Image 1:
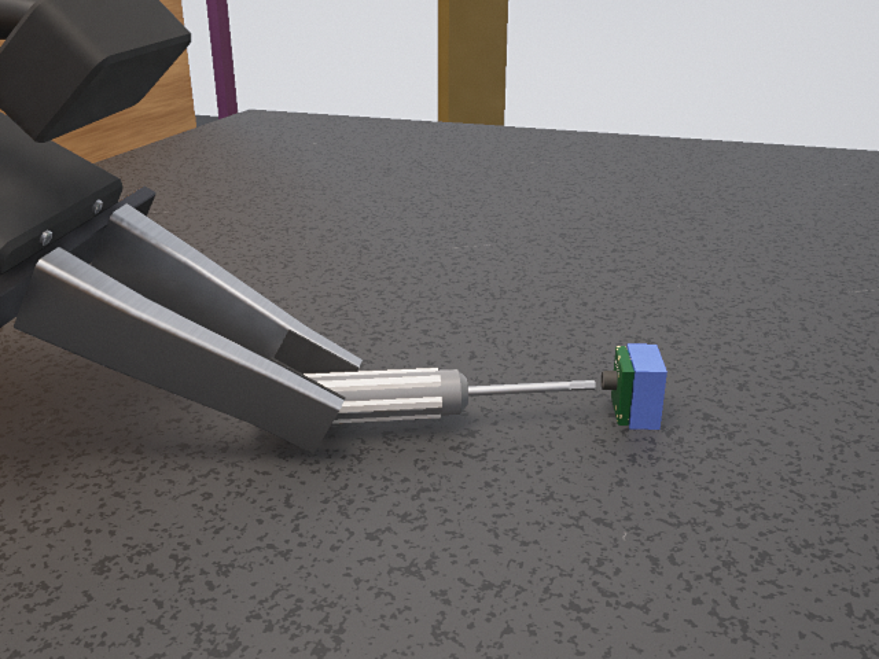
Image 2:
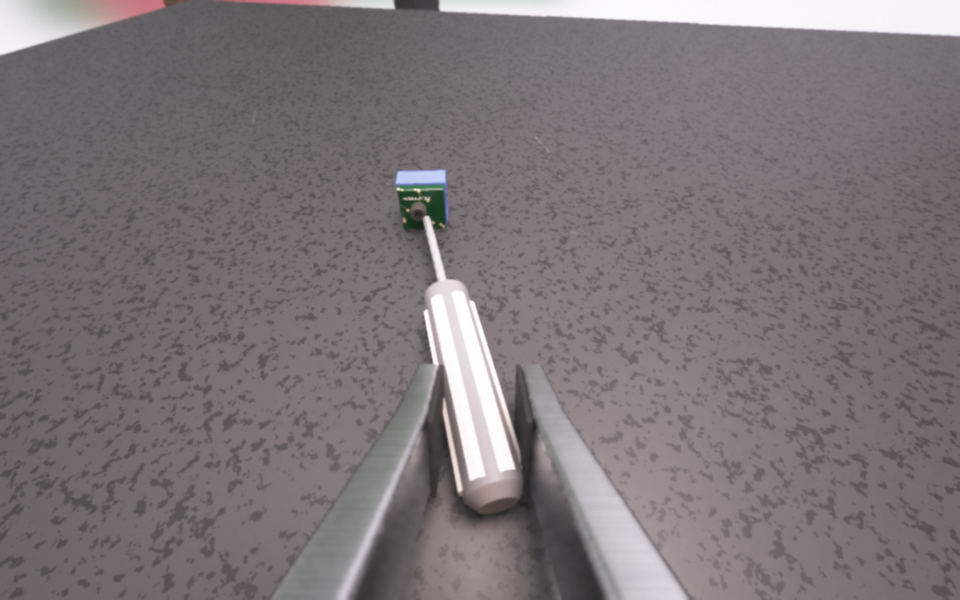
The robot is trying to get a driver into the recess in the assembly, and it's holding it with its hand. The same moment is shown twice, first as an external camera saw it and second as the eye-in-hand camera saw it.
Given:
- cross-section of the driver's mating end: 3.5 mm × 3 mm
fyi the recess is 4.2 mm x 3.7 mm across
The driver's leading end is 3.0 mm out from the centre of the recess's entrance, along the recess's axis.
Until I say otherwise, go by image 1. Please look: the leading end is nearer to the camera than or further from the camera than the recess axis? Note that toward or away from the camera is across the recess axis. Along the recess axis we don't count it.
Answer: Nearer
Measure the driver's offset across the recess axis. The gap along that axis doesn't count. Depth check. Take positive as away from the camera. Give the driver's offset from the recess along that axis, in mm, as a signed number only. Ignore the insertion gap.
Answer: -3.5
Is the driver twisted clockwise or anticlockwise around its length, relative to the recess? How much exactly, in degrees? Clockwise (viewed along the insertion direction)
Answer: Hard to tell from this view: somewhere between 19 degrees clockwise and 14 degrees anticlockwise. I'd look again from closer, or from another side.
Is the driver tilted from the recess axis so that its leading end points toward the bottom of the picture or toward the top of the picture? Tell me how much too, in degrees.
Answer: Up, 5 degrees
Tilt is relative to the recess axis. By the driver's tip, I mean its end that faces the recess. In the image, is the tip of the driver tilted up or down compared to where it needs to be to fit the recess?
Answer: up
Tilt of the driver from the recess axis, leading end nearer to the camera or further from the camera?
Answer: Further
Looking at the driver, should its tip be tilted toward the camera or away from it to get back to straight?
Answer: toward
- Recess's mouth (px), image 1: [601, 380]
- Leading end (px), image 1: [594, 384]
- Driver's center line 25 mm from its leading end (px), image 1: [528, 388]
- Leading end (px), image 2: [426, 218]
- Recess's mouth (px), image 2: [418, 215]
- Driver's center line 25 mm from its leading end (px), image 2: [435, 252]
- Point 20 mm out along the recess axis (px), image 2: [415, 242]
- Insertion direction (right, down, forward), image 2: [-0.05, -0.73, 0.68]
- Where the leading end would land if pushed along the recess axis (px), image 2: [426, 214]
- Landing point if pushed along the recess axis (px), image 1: [603, 385]
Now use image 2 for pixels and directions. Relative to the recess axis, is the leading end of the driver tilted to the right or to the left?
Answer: Left
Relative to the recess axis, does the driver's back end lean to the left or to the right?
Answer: Right
